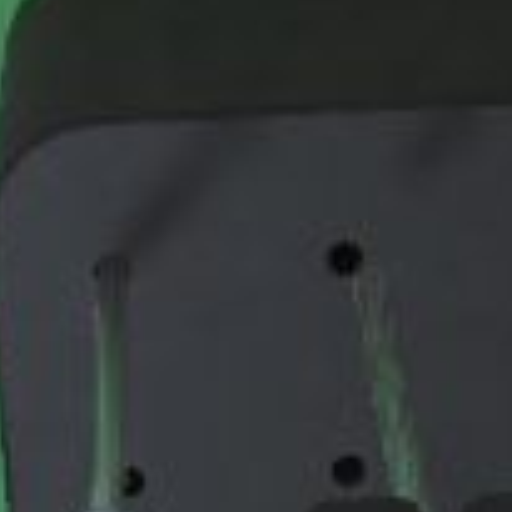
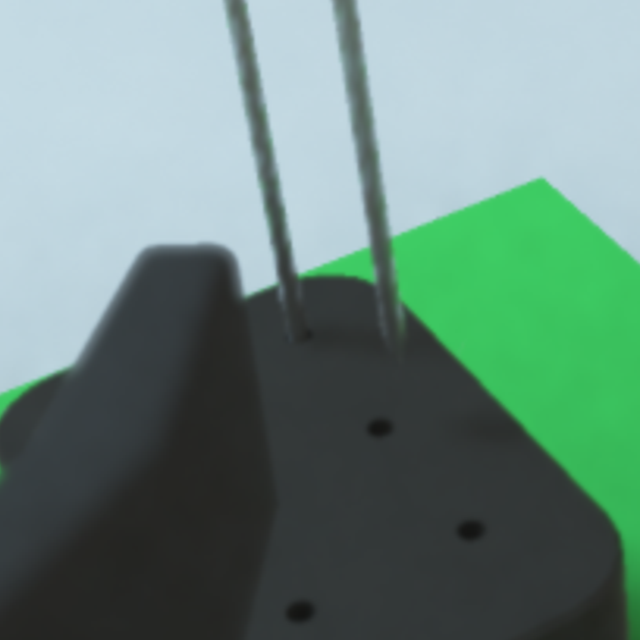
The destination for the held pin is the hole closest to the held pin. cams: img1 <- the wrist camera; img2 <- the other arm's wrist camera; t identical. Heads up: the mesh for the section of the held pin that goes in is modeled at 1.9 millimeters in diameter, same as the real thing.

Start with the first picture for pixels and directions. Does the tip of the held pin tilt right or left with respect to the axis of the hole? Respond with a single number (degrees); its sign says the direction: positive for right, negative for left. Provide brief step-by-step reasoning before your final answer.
Tip at [363, 264]
30 mm back along its center line: [405, 469]
If it were straight, that would be at [405, 469]
The difference has a component of 0.0 px left
At about 17.89 px/mm, that's 0.0 / 17.89 = 0.0 mm
Its back end leans asin(0.0 / 30) = 0° that way
Answer: 0

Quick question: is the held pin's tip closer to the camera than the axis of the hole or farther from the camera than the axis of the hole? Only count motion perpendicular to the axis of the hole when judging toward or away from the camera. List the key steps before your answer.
The first picture: tip at [363, 264], hole at [344, 259]
The second picture: tip at [398, 363], hole at [380, 427]
Let g be the gap along the axis, d the offset away from the first picture's camera, and s the offset to the right in the first picture
s ≈ 1.2 mm
In the first picture it looks 0.6 mm out along the axis: 0.38 g + 0.93 d - 0.01 s = 0.6
In the second picture it looks 5.2 mm out along the axis: 0.75 g - 0.35 d - 0.56 s = 5.2
Solving: g = 6.8 mm, d = -2.1 mm
Answer: Closer

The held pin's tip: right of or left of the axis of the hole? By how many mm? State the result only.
1.2 mm right
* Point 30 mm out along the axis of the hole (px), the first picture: [381, 453]
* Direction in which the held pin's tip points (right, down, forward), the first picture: [-0.04, -0.55, 0.83]
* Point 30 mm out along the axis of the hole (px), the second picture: [334, 145]
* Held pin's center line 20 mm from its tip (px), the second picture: [370, 173]
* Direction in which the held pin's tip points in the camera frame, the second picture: [0.01, 0.74, 0.68]
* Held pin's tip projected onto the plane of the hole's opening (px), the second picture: [407, 422]
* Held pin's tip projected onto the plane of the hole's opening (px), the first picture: [356, 226]
